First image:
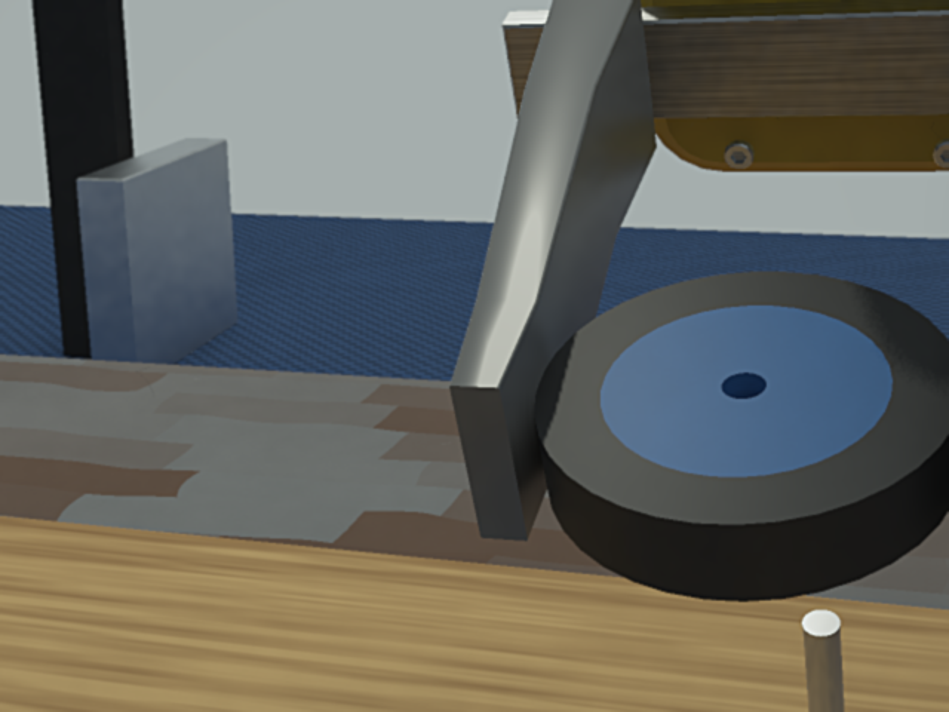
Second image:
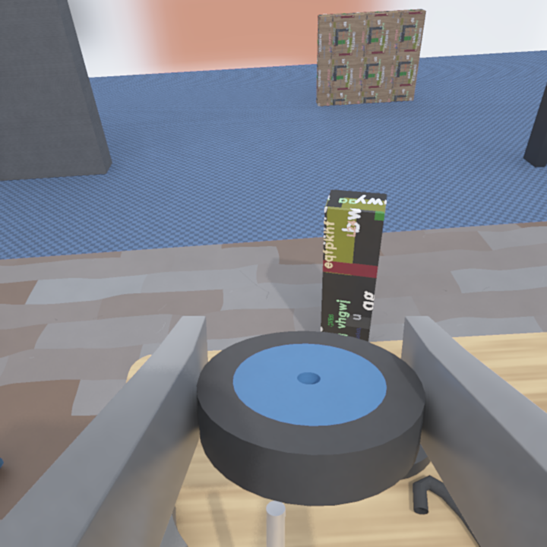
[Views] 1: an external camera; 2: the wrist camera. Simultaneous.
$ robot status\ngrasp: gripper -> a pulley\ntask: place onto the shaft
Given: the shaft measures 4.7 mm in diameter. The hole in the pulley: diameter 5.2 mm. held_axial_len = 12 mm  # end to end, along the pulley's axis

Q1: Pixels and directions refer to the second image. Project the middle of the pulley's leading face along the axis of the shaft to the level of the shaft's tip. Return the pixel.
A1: (305, 509)

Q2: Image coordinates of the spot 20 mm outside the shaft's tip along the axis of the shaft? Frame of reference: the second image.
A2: (275, 440)

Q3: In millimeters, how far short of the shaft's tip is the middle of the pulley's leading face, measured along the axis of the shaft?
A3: 25 mm

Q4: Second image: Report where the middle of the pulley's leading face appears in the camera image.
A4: (307, 423)

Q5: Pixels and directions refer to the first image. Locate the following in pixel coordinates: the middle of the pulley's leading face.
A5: (750, 464)

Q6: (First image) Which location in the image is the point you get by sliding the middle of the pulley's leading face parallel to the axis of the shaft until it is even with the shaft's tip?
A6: (764, 616)

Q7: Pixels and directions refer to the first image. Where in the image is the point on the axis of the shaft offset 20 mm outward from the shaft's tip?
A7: (813, 502)

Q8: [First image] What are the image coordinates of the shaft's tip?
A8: (821, 622)

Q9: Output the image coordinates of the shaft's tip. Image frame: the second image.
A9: (275, 508)

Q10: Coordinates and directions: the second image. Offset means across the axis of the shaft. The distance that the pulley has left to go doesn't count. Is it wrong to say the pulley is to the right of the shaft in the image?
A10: No

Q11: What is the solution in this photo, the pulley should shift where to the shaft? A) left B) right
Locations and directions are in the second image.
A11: A

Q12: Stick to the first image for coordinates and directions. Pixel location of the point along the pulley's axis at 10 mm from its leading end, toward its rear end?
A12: (745, 398)

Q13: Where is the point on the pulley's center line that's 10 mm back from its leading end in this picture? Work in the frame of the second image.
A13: (308, 385)

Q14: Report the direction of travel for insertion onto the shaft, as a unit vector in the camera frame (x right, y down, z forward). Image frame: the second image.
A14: [0.00, 0.95, 0.30]
